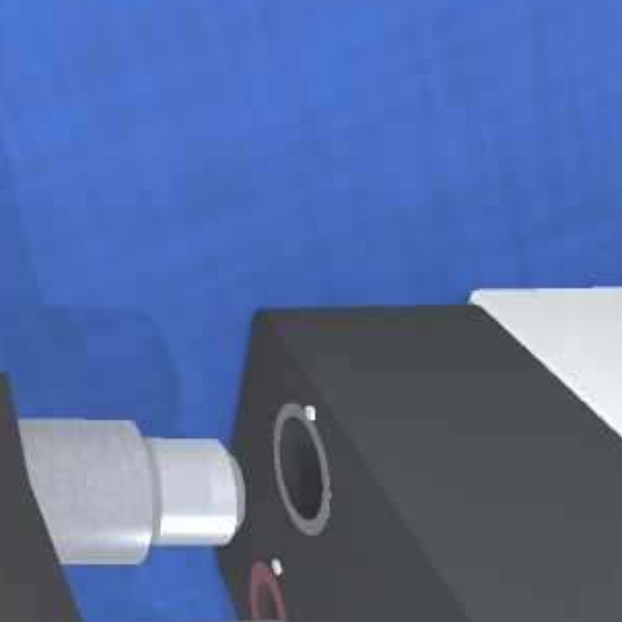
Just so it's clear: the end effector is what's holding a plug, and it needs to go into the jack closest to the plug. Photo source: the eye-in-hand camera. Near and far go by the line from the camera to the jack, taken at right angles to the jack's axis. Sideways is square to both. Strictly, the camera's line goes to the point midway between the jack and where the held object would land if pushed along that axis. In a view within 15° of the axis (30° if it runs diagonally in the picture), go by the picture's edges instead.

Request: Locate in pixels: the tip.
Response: [231, 490]
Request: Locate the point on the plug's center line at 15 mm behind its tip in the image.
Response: [125, 489]
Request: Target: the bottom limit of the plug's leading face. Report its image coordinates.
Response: [235, 527]
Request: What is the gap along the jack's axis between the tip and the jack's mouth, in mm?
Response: 11
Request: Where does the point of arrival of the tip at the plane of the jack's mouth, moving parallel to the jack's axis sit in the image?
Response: [307, 488]
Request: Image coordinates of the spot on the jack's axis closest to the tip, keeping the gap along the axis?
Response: [225, 469]
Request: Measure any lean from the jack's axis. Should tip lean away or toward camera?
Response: toward
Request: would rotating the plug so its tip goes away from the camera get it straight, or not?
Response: no
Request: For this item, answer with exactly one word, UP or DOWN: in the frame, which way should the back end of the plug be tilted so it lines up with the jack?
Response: DOWN
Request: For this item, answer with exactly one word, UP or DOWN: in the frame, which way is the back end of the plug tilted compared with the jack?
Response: UP
